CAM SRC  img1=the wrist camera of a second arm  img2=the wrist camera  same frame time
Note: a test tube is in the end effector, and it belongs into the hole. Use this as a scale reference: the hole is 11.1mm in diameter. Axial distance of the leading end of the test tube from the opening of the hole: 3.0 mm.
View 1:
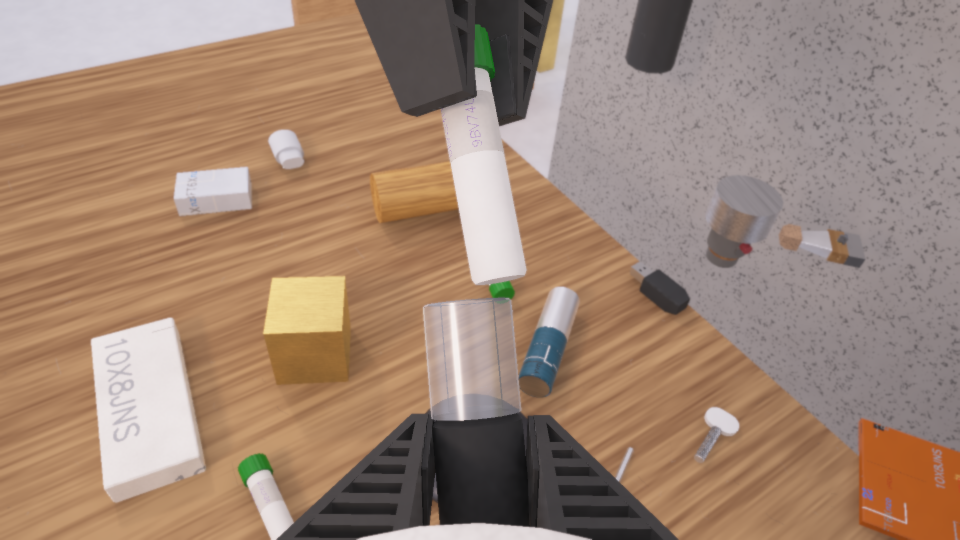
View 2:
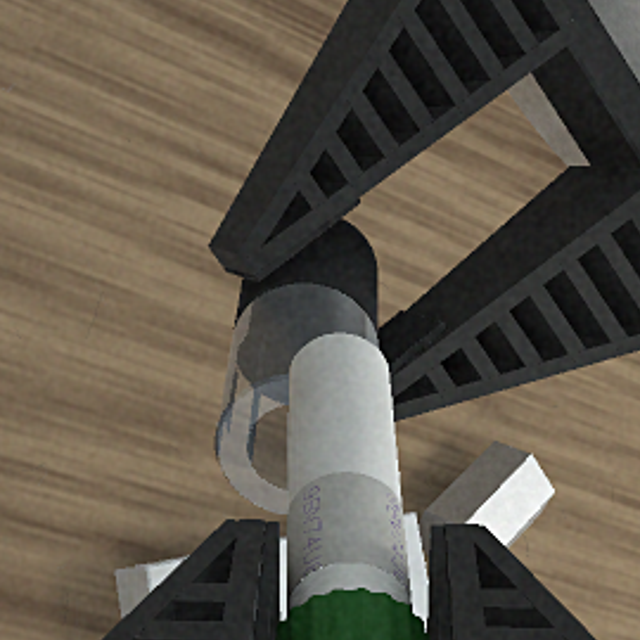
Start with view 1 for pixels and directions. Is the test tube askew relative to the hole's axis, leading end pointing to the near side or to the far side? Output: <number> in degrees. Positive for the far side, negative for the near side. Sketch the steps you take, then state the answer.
Leading end at [500, 280]
30 mm back along its center line: [472, 129]
If it were straight, that would be at [486, 127]
The difference has a component of 0.5 px to the far side
At about 1.64 px/mm, that's 0.5 / 1.64 = 0.3 mm
Its rear end leans asin(0.3 / 30) = 1° that way, so its leading end points to the near side
Answer: -1
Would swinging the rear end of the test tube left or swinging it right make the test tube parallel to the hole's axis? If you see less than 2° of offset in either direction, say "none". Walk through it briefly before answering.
Leading end at [500, 280]
30 mm back along its center line: [472, 129]
If it were straight, that would be at [486, 127]
The difference has a component of 14.4 px left
At about 5.12 px/mm, that's 14.4 / 5.12 = 2.8 mm
Its rear end leans asin(2.8 / 30) = 5° that way, so its leading end points right
Answer: Right
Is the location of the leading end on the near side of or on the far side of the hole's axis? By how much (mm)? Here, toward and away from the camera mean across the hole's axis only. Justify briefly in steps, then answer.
View 1: leading end at [500, 280], hole at [466, 302]
View 2: leading end at [338, 371], hole at [297, 448]
Let g be the gap along the axis, d the offset away from view 1's camera, and s the offset to the right in view 1
s ≈ 6.9 mm
In view 1 it looks 3.6 mm out along the axis: 1.0 g - 0.06 d = 3.6
In view 2 it looks 3.7 mm across the axis (right is positive): -0.79 d - 0.61 s = 3.7
Solving: g = 3.0 mm, d = -10.0 mm
Answer: Near side, 10.0 mm
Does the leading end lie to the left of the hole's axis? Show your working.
Leading end at [500, 280], hole at [466, 302]
Gap along the axis ≈ 3.0 mm
Pushed straight in, it lands at [501, 296]
Its miss has a component of 35.1 px right
Scale that way ≈ 5.07 px/mm
Offset = 35.1 / 5.07 = 6.9 mm
Answer: No
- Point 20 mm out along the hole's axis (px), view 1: [458, 206]
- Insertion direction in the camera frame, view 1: [0.09, 0.99, -0.11]
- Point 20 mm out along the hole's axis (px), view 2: [288, 558]
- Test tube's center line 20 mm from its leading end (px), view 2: [344, 491]
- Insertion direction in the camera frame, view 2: [0.03, -0.37, 0.93]
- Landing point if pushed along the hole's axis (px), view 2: [339, 357]
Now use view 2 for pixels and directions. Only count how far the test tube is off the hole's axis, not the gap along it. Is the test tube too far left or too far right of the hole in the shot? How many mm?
Right, 4.0 mm
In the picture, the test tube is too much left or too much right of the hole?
Too much right
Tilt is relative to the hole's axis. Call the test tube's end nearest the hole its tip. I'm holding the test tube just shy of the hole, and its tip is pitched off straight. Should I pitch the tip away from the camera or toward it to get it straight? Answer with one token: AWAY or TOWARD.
AWAY
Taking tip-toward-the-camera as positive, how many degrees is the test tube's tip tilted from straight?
5 degrees
